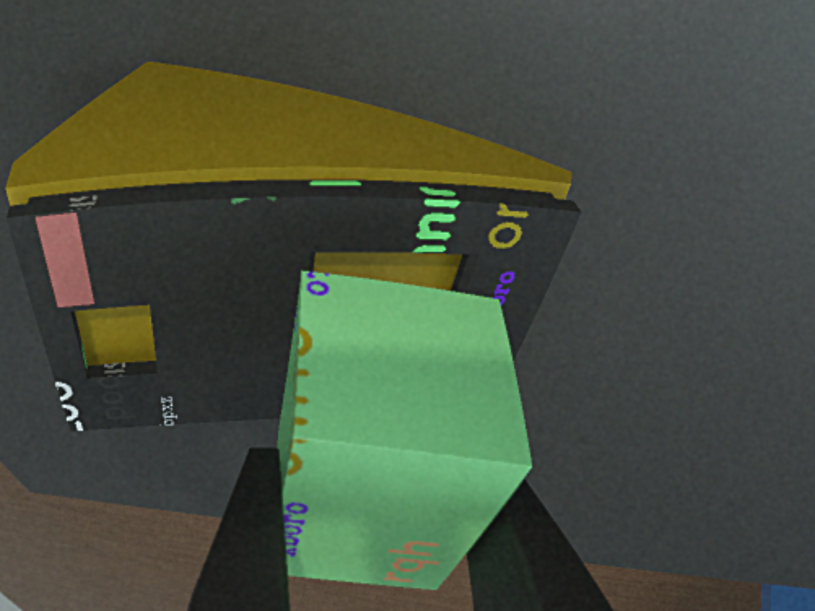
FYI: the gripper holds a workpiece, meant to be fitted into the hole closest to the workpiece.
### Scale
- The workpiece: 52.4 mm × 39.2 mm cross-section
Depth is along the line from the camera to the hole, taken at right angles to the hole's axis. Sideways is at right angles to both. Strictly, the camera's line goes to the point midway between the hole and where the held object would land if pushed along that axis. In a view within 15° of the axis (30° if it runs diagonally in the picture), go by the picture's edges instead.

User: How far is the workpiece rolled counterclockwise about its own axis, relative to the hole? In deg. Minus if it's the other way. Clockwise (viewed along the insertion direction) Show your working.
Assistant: Across its leading end, its midline runs from [289, 360] to [461, 382]
Matched to the hole, that would run from [289, 362] to [461, 381]
So it's rolled about 1° clockwise
Answer: -1

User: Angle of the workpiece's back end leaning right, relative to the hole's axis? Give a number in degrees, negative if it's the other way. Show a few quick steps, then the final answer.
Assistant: Leading end at [377, 371]
30 mm back along its center line: [380, 488]
If it were straight, that would be at [407, 488]
The difference has a component of 26.1 px left
At about 5.07 px/mm, that's 26.1 / 5.07 = 5.1 mm
Its back end leans asin(5.1 / 30) = 10° that way, so its leading end points right
Answer: -10

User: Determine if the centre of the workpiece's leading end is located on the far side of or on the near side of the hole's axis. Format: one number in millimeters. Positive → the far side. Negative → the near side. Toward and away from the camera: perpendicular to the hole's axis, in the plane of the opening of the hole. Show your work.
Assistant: Leading end at [377, 371], hole at [378, 331]
Gap along the axis ≈ 32.3 mm
Pushed straight in, it lands at [348, 274]
Its miss has a component of 62.9 px to the near side
Scale that way ≈ 2.63 px/mm
Offset = 62.9 / 2.63 = 23.9 mm
Answer: -23.9

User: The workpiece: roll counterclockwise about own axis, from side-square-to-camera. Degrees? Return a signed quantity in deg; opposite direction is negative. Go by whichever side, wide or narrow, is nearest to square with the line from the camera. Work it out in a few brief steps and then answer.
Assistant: Across its leading end, its midline runs from [289, 360] to [461, 382]
Square to the camera, that would run from [289, 374] to [464, 369]
So it's rolled about 13° clockwise
Answer: -13
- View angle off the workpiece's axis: 49 degrees
